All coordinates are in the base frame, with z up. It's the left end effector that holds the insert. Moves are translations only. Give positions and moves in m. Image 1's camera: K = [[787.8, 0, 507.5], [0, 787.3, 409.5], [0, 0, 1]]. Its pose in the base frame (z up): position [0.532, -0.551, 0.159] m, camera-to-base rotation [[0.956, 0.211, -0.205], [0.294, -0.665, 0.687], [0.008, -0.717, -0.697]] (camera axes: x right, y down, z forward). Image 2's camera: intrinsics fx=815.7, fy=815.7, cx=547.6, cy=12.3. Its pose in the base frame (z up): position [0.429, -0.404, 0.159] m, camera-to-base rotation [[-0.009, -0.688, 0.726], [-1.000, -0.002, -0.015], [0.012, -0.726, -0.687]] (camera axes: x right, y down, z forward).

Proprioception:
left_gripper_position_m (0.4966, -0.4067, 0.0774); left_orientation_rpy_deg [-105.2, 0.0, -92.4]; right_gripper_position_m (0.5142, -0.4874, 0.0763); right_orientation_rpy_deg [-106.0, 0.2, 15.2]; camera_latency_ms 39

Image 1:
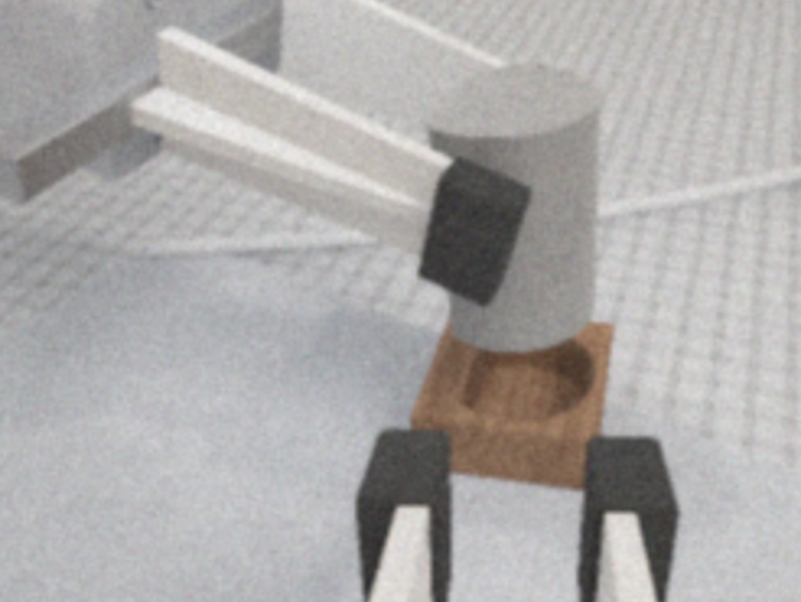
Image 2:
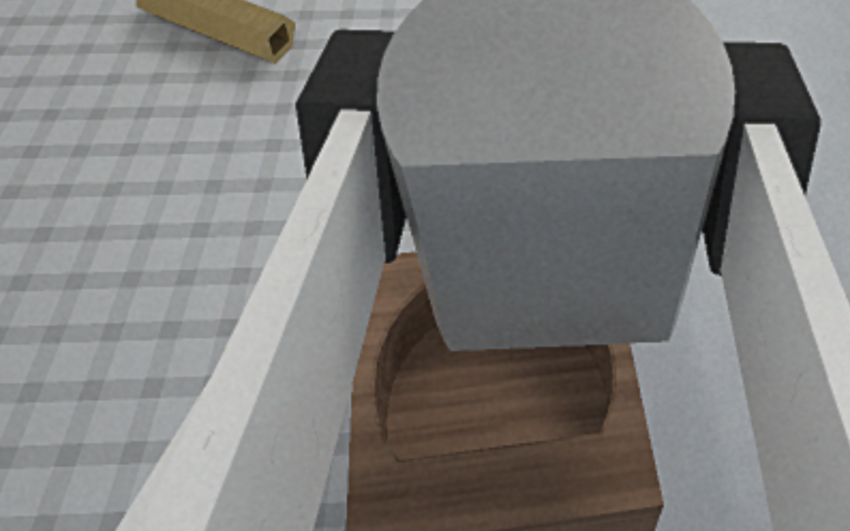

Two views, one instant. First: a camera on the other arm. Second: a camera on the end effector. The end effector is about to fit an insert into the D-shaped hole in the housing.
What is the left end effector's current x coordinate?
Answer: 0.4966
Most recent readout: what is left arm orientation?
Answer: [-105.2, 0.0, -92.4]
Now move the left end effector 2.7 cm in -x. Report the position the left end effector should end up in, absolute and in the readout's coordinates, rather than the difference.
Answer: (0.4696, -0.4067, 0.0774)
